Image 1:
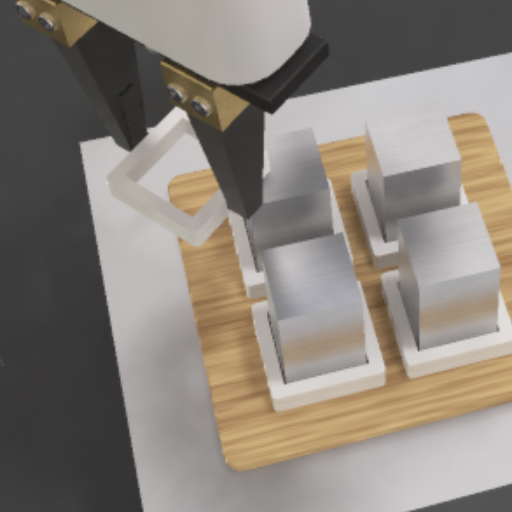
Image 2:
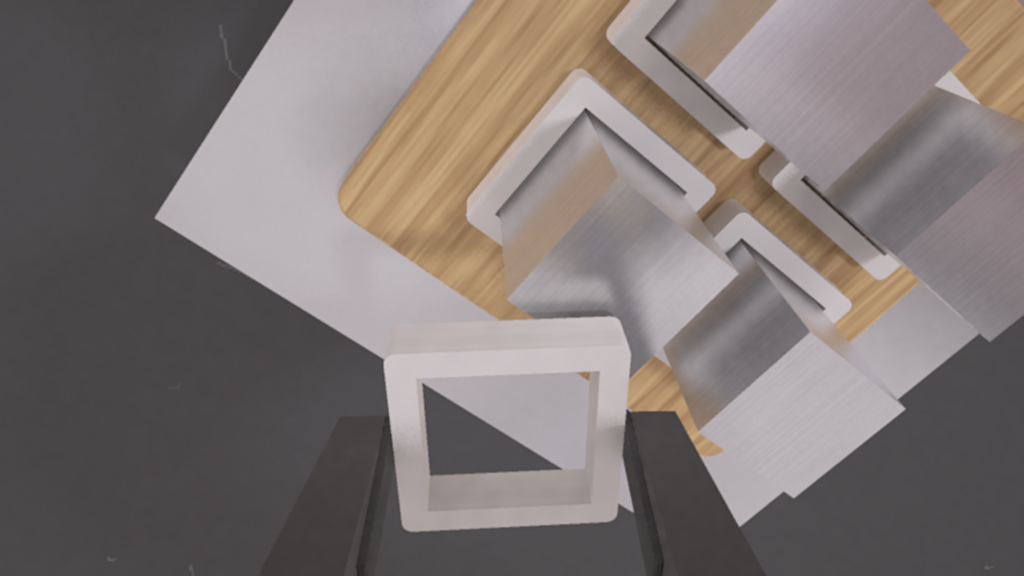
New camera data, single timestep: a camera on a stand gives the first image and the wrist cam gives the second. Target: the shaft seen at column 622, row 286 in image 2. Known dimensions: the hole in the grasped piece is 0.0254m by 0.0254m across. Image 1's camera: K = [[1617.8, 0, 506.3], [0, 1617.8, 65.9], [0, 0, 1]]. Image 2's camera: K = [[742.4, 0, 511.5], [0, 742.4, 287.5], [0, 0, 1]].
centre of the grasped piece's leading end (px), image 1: (190, 181)
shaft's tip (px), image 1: (281, 166)
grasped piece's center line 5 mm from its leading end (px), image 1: (188, 171)
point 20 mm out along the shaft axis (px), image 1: (276, 123)
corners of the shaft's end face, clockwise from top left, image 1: (233, 143), (312, 127), (330, 188), (249, 206)
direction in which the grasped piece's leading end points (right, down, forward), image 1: [-0.03, 0.63, 0.78]
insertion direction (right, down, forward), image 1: [-0.03, 0.65, 0.76]
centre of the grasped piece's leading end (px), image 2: (506, 411)
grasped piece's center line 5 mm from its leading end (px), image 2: (508, 432)
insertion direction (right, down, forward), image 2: [-0.05, -0.47, 0.88]
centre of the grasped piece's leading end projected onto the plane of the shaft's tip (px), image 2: (506, 404)
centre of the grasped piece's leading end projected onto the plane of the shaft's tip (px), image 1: (191, 184)
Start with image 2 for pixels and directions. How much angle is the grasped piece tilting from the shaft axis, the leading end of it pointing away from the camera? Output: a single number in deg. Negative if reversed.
-2
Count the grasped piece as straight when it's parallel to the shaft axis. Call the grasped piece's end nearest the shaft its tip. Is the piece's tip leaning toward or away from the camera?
It's leaning toward the camera.
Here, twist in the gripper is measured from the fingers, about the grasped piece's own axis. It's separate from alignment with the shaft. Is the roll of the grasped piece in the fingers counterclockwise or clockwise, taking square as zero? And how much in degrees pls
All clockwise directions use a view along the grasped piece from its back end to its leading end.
0 degrees
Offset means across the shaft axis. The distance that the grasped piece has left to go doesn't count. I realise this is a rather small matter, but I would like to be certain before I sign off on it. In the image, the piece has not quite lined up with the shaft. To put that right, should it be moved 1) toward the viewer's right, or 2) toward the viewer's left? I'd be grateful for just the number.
1
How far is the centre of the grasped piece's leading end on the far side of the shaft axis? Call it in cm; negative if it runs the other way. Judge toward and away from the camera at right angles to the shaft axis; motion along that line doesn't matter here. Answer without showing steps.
+1.7
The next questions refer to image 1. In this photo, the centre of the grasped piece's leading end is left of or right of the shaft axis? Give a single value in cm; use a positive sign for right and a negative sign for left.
-2.7
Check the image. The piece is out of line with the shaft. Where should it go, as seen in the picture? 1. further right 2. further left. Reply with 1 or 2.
1
